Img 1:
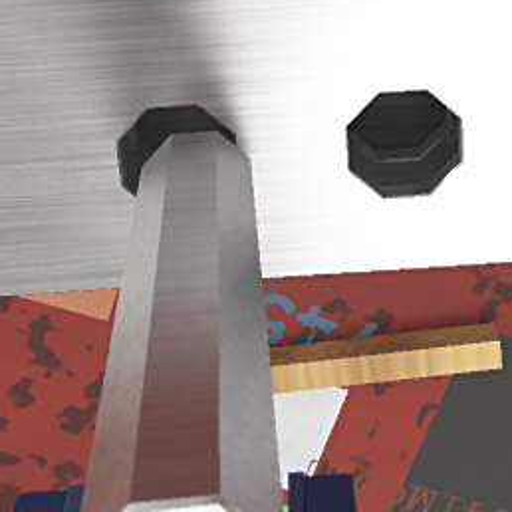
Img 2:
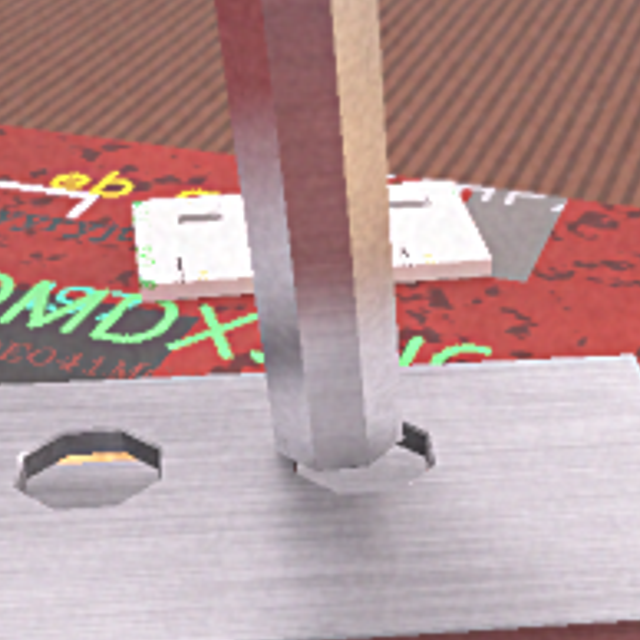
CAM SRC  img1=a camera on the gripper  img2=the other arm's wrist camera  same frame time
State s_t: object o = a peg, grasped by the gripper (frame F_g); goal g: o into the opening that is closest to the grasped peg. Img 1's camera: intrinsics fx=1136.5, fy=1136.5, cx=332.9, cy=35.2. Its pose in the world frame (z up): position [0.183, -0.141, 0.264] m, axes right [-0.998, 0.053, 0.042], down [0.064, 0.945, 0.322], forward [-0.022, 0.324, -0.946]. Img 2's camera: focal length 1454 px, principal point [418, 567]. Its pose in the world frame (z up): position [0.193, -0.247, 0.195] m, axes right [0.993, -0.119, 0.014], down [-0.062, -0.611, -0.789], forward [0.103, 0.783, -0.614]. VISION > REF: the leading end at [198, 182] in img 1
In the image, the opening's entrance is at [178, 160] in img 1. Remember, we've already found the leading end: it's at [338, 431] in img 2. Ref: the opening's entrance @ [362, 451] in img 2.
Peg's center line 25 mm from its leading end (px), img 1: [196, 234]
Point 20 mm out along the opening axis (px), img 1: [168, 208]
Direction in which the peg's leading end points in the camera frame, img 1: [-0.10, -0.23, 0.97]
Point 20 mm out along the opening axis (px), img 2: [361, 343]
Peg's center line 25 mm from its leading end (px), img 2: [325, 302]
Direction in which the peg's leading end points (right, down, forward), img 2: [0.04, 0.72, 0.69]
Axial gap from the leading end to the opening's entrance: 1.3 mm
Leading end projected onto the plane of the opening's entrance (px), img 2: [338, 438]
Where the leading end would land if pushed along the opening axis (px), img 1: [198, 179]

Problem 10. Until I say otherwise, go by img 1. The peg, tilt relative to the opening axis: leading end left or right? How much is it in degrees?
2° left

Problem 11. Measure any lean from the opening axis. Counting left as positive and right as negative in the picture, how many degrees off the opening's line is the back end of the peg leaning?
-2°

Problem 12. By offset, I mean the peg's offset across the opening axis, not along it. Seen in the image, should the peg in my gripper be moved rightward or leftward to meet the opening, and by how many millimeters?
Leftward, 4.6 mm

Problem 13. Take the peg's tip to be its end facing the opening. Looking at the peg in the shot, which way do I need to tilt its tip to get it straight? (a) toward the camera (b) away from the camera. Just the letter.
a

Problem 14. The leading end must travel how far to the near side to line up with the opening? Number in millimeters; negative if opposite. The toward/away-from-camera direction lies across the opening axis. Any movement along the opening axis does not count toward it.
3.3

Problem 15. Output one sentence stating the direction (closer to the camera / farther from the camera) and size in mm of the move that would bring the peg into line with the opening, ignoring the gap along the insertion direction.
Move it 3.3 mm closer to the camera.

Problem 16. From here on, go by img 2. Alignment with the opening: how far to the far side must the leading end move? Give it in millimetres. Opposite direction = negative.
-4.1

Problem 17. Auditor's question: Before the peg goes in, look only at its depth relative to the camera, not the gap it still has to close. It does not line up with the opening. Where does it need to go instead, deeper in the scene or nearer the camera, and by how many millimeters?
Nearer the camera, 4.1 mm
